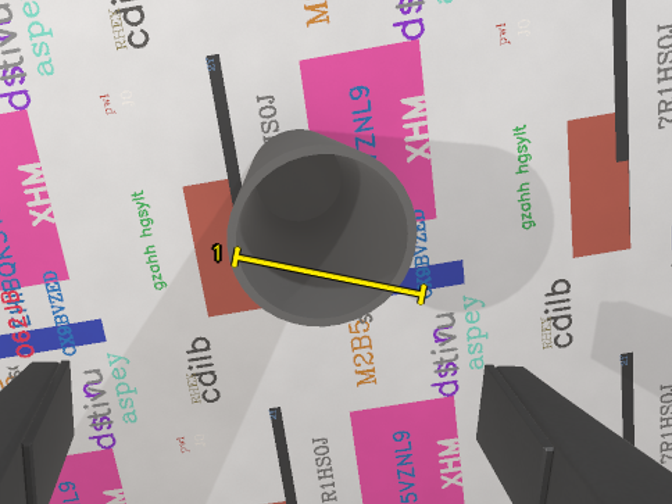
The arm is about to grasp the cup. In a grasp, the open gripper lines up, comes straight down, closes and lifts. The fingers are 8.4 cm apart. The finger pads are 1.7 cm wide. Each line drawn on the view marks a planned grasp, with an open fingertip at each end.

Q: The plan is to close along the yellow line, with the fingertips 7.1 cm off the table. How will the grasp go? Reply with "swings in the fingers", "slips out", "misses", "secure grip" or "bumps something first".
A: bumps something first
